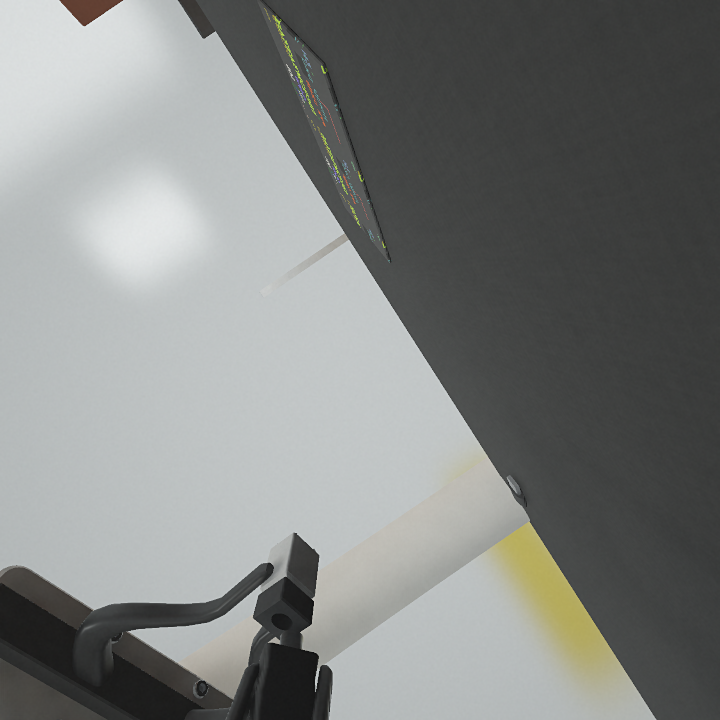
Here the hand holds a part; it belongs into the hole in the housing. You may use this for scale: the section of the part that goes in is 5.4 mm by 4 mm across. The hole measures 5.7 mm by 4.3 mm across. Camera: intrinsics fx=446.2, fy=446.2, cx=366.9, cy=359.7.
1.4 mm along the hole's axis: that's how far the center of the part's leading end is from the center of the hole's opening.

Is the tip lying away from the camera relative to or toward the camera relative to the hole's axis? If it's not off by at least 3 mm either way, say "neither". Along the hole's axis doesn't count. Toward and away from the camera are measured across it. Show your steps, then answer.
Tip at (292, 636), hole at (282, 621)
Gap along the axis ≈ 1.4 mm
Pushed straight in, it lands at (293, 631)
Its miss has a component of 7.9 px away from the camera
Scale that way ≈ 3.28 px/mm
Offset = 7.9 / 3.28 = 2.4 mm
Answer: neither
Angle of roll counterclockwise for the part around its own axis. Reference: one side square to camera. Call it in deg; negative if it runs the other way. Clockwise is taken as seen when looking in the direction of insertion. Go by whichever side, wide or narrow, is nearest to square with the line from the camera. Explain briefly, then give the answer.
Across its tip, its midline runs from (281, 633) to (303, 639)
Square to the camera, that would run from (280, 635) to (303, 637)
So it's rolled about 12° clockwise
Answer: -12
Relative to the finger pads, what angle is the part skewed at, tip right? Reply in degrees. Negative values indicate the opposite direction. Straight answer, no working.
-3
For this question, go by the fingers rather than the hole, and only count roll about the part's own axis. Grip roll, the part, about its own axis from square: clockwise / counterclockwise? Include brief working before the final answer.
Across its tip, its midline runs from (281, 633) to (303, 639)
Square in the fingers, that would run from (280, 636) to (303, 636)
So it's rolled about 19° clockwise
Answer: clockwise
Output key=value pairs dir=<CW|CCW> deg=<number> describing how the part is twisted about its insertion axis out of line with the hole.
dir=CCW deg=30
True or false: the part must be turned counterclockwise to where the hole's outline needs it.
False
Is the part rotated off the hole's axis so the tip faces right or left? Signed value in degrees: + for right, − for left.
-1
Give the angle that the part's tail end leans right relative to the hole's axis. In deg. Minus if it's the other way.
1
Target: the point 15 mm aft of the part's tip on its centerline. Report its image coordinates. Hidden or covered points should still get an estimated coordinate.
(283, 703)
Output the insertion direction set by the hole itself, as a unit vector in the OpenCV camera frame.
[-0.02, -0.31, 0.95]
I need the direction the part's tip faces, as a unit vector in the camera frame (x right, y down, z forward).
[-0.05, -0.29, 0.96]
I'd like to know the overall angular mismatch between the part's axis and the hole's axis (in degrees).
2°
